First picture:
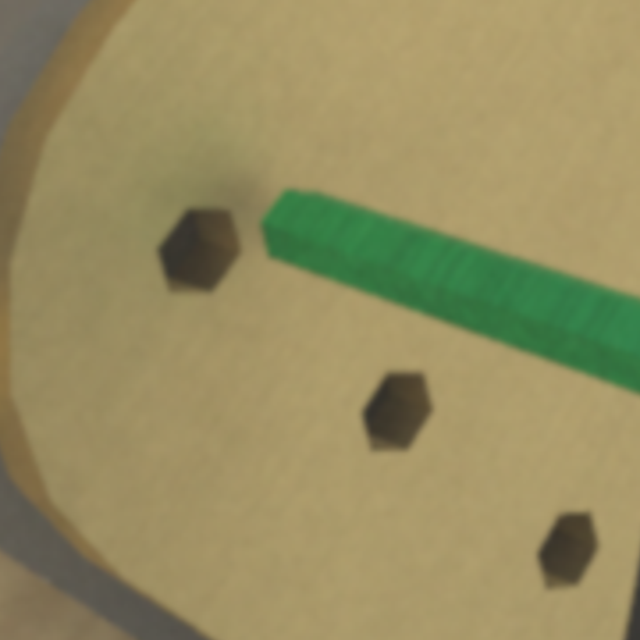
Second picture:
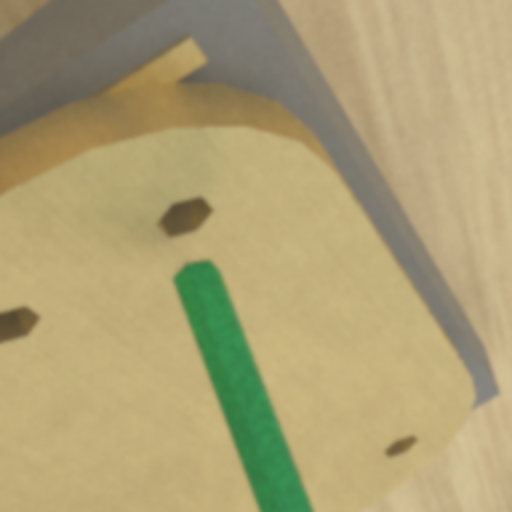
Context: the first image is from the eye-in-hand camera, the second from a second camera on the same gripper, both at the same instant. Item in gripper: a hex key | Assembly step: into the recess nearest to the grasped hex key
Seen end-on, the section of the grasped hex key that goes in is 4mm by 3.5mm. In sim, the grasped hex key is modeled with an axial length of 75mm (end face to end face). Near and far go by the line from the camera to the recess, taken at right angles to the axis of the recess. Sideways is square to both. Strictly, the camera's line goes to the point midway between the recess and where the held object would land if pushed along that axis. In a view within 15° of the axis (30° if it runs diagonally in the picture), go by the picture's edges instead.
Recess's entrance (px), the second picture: (185,217)
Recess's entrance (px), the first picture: (200,250)
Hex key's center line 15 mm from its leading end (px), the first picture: (476,288)
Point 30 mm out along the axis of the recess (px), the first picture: (566,368)
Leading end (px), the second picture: (195,271)
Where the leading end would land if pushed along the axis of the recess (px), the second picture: (182,246)

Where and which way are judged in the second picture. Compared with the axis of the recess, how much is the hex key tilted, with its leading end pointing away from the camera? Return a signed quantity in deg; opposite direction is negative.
-1

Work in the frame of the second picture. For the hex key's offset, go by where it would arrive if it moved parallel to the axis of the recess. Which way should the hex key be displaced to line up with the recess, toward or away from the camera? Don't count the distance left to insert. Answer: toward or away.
toward

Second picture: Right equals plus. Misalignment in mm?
-1.2 mm

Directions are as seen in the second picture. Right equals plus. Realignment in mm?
1.2 mm
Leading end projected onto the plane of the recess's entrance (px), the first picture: (263,215)
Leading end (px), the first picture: (289,222)
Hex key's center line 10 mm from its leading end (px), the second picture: (235,378)

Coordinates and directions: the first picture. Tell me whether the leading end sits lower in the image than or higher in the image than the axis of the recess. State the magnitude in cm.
Higher, 0.25 cm

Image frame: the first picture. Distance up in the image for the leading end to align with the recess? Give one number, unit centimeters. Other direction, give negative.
-0.25
